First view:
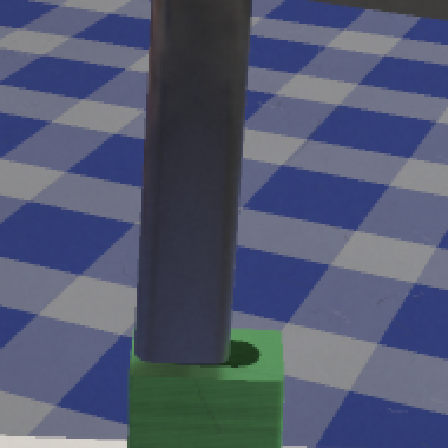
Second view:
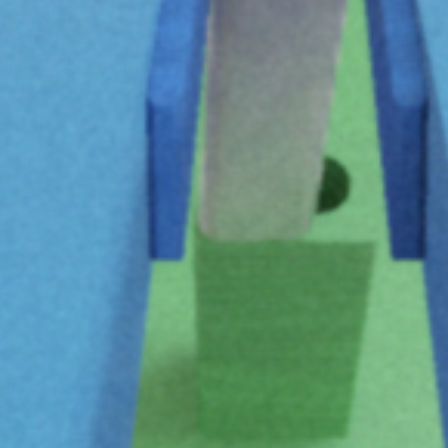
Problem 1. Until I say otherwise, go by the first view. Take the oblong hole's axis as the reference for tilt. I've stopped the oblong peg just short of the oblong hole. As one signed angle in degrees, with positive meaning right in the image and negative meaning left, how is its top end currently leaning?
2°
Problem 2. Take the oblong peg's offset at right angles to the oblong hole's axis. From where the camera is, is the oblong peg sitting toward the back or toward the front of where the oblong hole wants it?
front
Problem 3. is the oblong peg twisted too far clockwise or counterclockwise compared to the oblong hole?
counterclockwise
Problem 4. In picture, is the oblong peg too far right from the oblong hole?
No
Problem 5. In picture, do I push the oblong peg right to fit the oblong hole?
Yes
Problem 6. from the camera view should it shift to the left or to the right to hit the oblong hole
to the right
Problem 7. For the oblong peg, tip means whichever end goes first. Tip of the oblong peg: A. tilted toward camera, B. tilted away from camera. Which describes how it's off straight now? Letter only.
A
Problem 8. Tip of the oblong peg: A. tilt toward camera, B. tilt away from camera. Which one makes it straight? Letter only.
B
